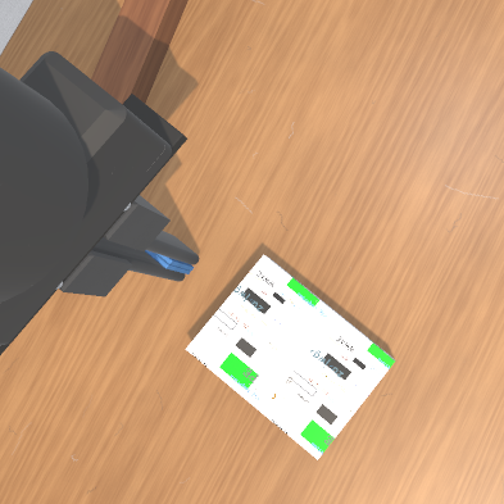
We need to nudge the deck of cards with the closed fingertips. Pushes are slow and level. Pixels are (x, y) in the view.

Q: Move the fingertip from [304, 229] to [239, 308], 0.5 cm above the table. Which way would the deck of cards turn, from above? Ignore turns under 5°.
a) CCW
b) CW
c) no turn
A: a
